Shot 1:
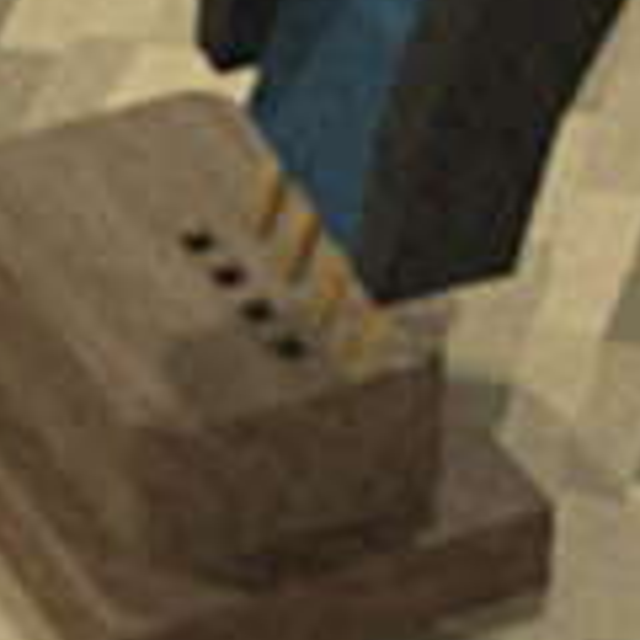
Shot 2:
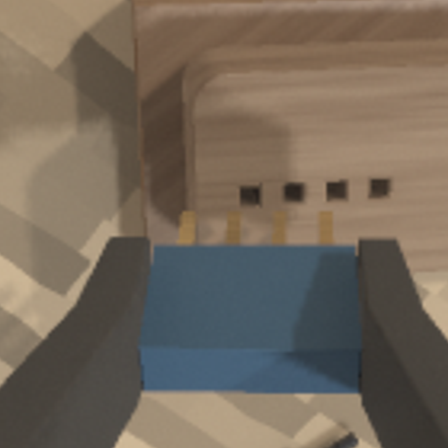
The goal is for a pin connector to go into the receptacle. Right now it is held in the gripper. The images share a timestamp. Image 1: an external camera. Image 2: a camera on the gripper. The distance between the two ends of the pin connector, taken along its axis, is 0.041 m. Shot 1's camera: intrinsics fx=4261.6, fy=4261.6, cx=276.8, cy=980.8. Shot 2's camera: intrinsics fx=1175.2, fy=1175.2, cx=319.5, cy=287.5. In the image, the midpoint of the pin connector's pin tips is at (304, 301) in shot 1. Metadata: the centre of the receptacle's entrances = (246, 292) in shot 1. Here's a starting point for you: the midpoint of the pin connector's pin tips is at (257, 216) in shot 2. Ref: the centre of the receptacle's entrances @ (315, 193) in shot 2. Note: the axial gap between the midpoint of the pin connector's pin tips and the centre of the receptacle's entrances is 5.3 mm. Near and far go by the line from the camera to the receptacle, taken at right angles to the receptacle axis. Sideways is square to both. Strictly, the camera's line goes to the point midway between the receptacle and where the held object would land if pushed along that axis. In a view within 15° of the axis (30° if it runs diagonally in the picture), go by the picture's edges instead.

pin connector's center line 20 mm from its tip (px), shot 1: (356, 162)
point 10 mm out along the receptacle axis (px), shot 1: (245, 219)
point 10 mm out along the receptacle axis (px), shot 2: (326, 213)
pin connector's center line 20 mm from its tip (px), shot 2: (254, 287)
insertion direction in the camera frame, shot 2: [-0.21, -0.41, 0.89]
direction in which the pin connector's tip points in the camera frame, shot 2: [-0.02, -0.62, 0.78]
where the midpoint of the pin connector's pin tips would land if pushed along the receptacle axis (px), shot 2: (252, 206)
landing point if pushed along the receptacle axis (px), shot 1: (304, 339)

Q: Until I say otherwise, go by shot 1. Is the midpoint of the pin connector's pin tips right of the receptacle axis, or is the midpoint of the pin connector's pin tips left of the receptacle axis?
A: right

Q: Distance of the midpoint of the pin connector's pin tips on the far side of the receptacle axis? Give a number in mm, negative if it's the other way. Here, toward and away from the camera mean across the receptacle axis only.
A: -9.5

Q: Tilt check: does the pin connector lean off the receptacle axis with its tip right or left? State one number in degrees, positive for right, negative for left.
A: -17

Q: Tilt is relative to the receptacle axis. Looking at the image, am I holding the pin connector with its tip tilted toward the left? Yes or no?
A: Yes

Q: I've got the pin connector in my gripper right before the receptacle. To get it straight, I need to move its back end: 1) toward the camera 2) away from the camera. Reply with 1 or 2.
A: 2

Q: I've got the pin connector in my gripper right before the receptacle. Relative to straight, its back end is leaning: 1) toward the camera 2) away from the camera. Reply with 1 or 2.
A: 1

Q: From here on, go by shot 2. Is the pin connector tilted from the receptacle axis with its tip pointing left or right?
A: right

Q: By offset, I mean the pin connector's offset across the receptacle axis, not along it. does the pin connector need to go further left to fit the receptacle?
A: no

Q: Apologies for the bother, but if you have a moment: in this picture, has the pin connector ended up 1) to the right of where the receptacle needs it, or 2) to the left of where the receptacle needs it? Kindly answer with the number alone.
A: 2
